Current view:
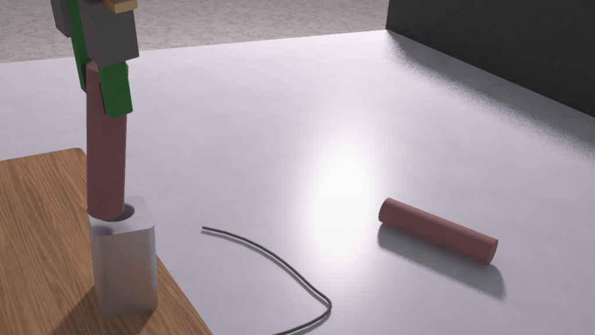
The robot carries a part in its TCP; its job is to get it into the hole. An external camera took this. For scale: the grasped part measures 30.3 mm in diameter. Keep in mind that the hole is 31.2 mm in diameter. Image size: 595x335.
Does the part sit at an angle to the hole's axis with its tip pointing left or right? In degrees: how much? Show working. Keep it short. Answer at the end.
Tip at (105, 209)
50 mm back along its center line: (106, 159)
If it were straight, that would be at (100, 157)
The difference has a component of 5.2 px right
At about 1.29 px/mm, that's 5.2 / 1.29 = 4.0 mm
Its tail end leans asin(4.0 / 50) = 5° that way, so its tip points left
Answer: Left, 5°
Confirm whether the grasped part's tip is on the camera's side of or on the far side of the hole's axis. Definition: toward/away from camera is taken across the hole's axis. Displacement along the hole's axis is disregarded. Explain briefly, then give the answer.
Tip at (105, 209), hole at (115, 211)
Gap along the axis ≈ 10.8 mm
Pushed straight in, it lands at (106, 220)
Its miss has a component of 7.6 px towards the camera
Scale that way ≈ 0.6 px/mm
Offset = 7.6 / 0.6 = 12.7 mm
Answer: Camera's side
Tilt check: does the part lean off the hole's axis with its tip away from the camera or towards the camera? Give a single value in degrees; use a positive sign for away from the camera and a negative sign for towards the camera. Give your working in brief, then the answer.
If it were straight, the part would be seen about 59° from end-on
It's seen about 55° from end-on
Its tail end leans 59 - 55 = 4° towards the camera, so its tip points away from the camera
Answer: 4
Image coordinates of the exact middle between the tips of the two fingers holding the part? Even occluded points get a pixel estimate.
(106, 101)
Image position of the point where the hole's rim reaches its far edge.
(114, 202)
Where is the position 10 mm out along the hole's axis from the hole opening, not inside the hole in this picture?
(114, 201)
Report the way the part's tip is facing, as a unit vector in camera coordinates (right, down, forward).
[-0.17, 0.85, 0.50]
